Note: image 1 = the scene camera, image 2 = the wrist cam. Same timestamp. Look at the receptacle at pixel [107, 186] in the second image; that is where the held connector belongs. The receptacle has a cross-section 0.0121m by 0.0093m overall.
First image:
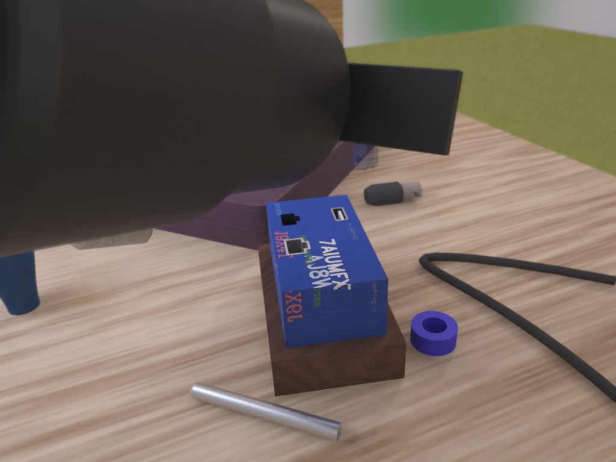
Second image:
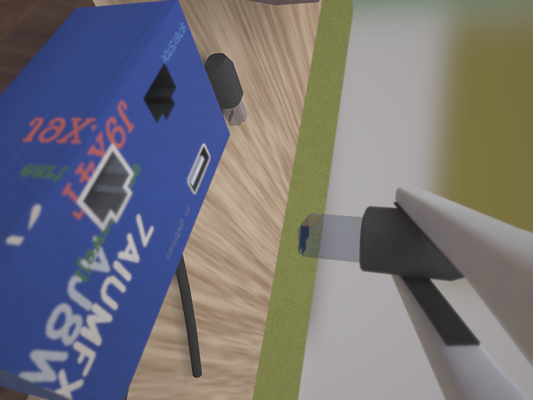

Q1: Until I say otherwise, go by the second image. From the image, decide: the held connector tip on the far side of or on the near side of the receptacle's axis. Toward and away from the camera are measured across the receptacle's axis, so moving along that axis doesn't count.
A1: Far side
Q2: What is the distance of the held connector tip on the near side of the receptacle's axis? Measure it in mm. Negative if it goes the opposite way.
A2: -39.5
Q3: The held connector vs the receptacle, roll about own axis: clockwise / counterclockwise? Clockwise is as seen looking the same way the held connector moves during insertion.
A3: Clockwise
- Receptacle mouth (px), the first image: (294, 246)
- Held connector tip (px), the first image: (365, 165)
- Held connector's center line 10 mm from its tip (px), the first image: (364, 145)
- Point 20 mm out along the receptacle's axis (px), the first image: (292, 207)
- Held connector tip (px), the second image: (303, 232)
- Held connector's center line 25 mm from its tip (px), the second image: (407, 241)
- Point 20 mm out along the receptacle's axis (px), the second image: (203, 193)
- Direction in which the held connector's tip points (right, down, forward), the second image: [-0.94, -0.06, 0.33]
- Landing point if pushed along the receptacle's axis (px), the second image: (199, 222)
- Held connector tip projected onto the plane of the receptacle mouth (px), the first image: (364, 221)
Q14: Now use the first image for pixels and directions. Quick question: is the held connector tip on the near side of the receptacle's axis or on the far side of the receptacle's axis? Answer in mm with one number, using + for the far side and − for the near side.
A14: 22.2
